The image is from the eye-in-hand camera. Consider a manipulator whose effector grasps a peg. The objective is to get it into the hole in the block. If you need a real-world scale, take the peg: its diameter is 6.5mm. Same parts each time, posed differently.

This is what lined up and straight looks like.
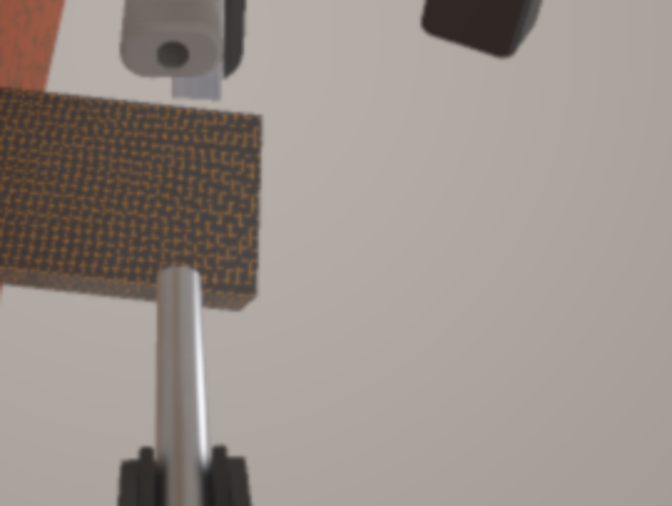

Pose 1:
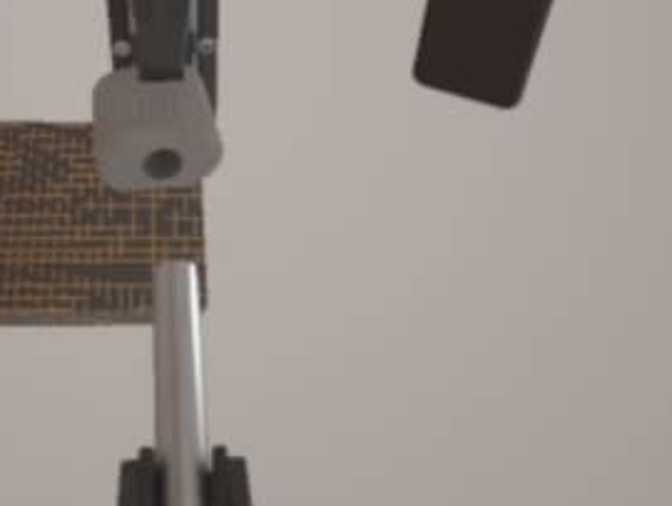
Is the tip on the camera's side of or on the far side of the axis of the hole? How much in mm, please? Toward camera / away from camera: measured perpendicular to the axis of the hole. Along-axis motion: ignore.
3.5 mm to the camera's side

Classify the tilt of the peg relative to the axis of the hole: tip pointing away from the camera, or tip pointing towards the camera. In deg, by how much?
4° towards
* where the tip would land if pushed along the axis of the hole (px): (152, 152)
